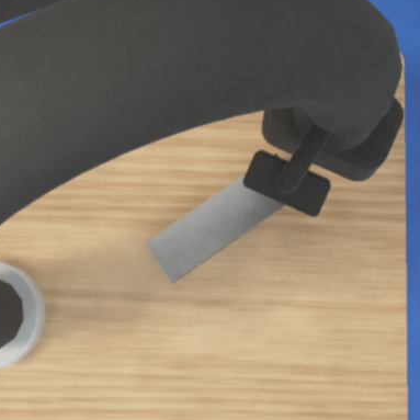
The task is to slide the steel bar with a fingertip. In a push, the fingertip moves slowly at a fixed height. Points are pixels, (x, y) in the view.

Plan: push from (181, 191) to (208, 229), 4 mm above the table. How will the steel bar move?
It slides, and turns counterclockwise by about 25° (seen from above).
